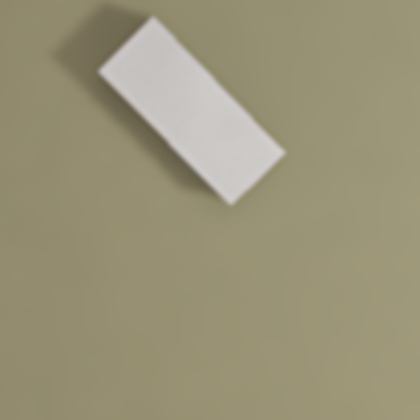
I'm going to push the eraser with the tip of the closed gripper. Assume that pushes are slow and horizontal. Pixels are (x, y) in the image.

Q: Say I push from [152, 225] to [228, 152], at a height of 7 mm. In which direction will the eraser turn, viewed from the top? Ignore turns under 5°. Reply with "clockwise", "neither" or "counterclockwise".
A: counterclockwise
